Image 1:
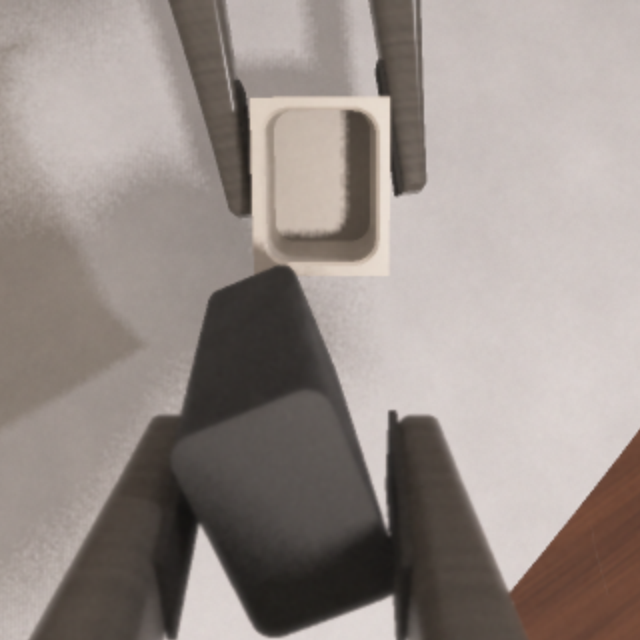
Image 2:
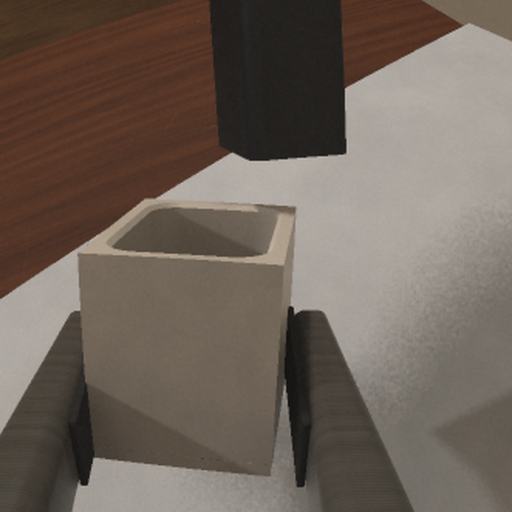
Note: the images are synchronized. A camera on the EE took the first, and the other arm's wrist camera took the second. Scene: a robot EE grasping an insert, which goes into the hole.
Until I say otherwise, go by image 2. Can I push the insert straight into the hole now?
No. Swing the insert's tail end 5 degrees right, pivoting on its leading end. Turn it 21 degrees clockwise, as seen from its tail end. Shift the insert 15.4 mm left and 34.6 mm towards the camera. Then push it straight in.

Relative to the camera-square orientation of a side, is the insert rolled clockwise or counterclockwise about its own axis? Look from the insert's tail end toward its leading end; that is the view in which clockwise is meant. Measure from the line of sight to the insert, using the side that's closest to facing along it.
Counterclockwise

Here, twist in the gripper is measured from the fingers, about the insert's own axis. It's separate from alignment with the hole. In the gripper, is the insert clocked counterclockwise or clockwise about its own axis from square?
Counterclockwise
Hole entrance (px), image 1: (320, 186)
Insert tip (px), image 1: (273, 340)
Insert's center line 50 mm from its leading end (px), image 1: (279, 404)
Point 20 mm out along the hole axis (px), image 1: (319, 194)
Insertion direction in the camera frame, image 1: [0.04, -0.38, 0.92]
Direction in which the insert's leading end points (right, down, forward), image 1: [-0.04, -0.37, 0.93]
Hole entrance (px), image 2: (202, 225)
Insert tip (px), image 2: (278, 148)
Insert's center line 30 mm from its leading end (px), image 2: (272, 21)
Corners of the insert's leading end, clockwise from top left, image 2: (216, 144), (300, 137), (351, 154), (251, 162)
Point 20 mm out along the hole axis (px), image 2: (203, 120)
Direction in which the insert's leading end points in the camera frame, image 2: [0.06, 0.91, 0.42]
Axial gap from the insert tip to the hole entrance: 10.8 mm
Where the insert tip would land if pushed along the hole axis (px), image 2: (276, 193)
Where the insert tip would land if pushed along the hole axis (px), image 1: (276, 329)

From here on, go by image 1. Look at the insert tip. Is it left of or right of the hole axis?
Left

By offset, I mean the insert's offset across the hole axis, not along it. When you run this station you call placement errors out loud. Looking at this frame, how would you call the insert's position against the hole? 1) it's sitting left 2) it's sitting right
1
